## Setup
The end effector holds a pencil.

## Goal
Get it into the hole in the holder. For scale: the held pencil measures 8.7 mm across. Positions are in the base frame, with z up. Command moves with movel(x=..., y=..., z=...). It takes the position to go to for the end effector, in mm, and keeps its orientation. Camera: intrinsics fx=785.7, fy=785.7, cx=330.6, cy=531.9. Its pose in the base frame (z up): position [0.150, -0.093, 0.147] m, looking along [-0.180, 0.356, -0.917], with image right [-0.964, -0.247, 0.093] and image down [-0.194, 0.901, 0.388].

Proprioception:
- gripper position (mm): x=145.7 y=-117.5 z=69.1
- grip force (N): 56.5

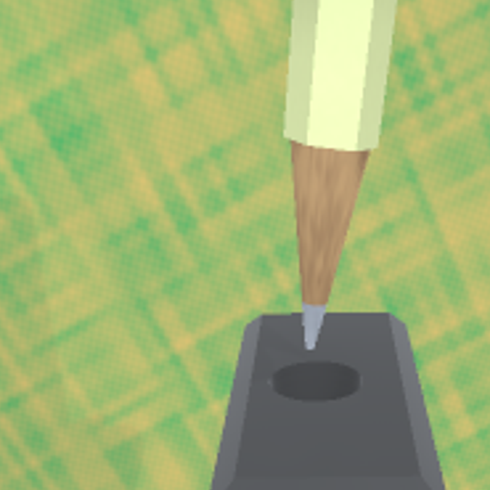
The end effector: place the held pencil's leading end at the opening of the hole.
movel(x=144.9, y=-115.3, z=74.5)
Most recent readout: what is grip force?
56.5 N
